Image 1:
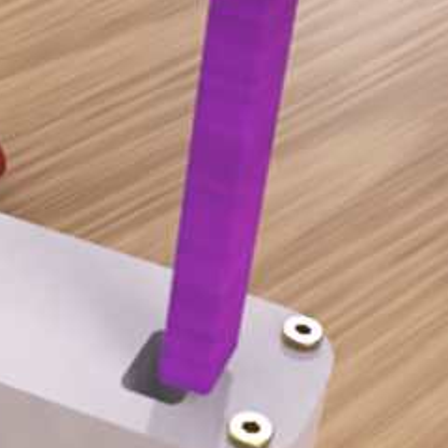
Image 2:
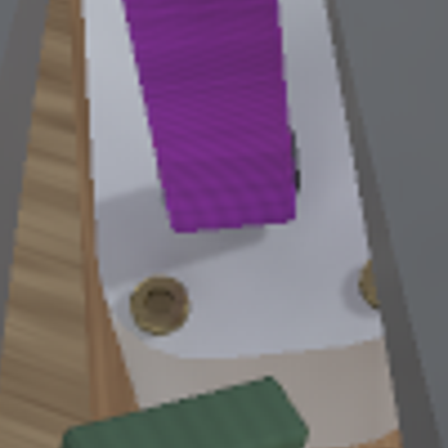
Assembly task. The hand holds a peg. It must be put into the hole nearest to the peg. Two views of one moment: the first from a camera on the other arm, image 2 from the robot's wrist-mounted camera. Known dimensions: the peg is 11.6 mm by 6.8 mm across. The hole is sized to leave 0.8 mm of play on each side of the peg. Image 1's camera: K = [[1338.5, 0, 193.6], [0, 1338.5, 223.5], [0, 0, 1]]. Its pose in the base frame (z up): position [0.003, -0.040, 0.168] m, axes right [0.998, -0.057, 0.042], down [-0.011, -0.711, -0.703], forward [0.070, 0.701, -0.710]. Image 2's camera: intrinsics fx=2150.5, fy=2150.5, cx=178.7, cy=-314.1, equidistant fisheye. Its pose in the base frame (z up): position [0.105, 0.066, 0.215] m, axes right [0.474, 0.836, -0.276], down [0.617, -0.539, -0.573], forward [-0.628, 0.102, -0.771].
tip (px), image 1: (198, 364)
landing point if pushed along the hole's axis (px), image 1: (196, 375)
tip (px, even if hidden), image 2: (231, 197)
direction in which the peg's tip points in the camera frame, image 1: [-0.12, 0.82, 0.56]
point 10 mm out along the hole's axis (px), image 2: (220, 120)
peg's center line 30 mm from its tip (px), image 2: (209, 47)
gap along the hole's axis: 1.8 mm
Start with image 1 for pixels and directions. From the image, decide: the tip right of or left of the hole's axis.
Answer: right
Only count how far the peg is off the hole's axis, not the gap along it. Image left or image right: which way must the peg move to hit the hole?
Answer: Image left
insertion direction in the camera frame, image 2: [0.08, 0.61, 0.79]
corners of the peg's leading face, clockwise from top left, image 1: (192, 334), (232, 348), (204, 396), (162, 381)
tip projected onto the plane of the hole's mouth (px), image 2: (232, 204)
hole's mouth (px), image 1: (167, 365)
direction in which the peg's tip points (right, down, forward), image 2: [0.08, 0.61, 0.79]
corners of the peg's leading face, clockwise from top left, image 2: (173, 176), (284, 164), (290, 218), (177, 229)
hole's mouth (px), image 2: (227, 166)
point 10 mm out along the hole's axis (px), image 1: (175, 303)
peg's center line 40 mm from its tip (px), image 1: (241, 84)
